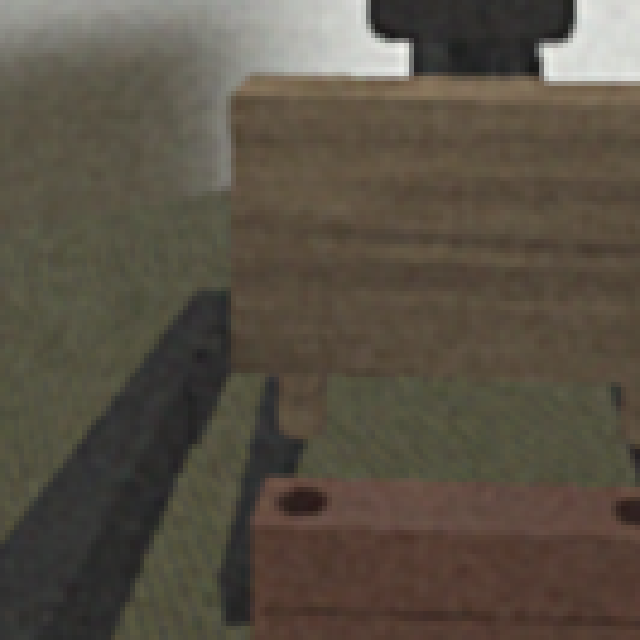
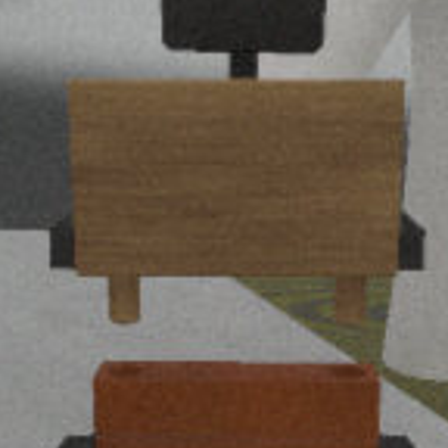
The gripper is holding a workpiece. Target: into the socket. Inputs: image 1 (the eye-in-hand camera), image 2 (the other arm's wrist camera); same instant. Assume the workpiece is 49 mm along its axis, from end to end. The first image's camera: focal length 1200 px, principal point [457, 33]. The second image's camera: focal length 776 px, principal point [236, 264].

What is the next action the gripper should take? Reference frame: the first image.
It's lined up and straight, so push it straight in.
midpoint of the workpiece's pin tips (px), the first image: [472, 433]
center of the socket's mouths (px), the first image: [471, 506]
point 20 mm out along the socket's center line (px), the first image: [474, 371]
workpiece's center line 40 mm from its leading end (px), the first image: [479, 152]
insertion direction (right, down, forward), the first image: [-0.02, 0.99, 0.16]
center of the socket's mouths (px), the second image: [236, 371]
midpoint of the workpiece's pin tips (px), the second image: [236, 321]
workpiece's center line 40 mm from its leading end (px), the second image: [236, 126]
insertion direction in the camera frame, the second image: [0.00, 0.98, 0.20]
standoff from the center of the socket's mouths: 1.08 cm
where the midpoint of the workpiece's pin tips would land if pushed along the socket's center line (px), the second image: [236, 371]
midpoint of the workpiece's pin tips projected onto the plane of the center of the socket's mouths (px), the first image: [471, 506]
